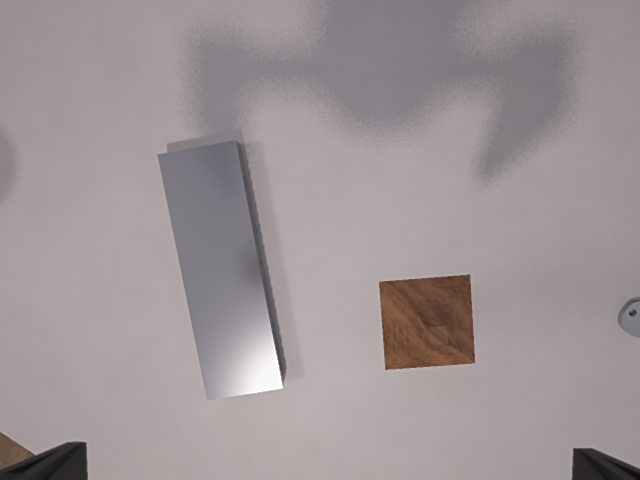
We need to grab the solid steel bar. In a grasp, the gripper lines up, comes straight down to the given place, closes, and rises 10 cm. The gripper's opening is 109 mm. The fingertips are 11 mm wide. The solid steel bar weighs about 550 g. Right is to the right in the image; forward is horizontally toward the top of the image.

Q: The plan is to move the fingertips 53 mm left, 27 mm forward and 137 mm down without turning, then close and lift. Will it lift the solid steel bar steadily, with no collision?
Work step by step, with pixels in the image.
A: Open fingertips: (128, 266) and (330, 266)
Their height above the table: 4 mm
Way in: clear.
The fingers overlap it by 10 mm from their tips.
Width at the pads: 42 mm
Once gripped, the pads press on it about 10° from head-on.
Weight: about 550 g
Center of mass: (224, 271), 2 mm horizontally from the middle of where it's gripped
The pads can hold that.
Answer: Yes.
